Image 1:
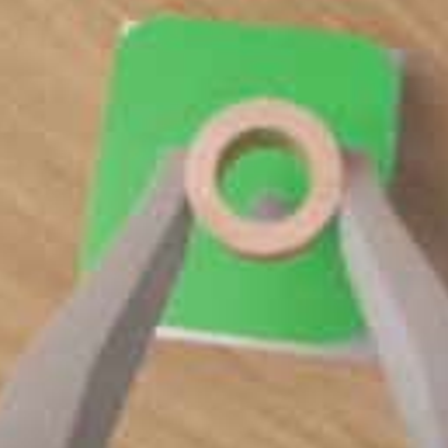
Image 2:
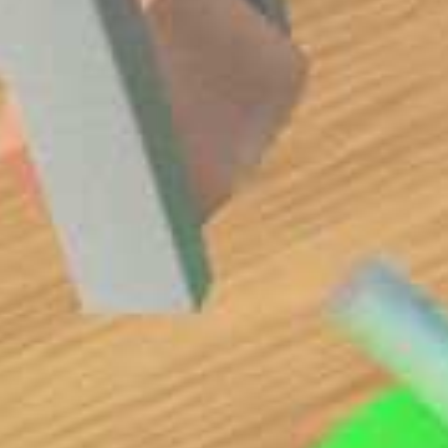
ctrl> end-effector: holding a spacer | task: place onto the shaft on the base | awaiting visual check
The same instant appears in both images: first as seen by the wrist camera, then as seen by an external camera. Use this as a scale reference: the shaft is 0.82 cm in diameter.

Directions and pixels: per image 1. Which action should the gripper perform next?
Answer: It's lined up and straight, so guide it straight on.
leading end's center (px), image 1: (266, 193)
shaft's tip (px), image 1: (268, 209)
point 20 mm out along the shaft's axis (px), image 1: (265, 191)
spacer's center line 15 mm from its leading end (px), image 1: (263, 177)
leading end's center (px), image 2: (213, 162)
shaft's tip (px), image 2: (353, 284)
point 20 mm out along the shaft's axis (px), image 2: (199, 150)
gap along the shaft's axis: 18.2 mm
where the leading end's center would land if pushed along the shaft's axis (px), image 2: (353, 284)
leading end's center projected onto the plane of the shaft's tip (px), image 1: (268, 209)

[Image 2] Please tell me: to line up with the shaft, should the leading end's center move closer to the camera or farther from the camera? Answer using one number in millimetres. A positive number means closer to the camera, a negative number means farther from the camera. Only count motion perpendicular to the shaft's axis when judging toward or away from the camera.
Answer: 0.0
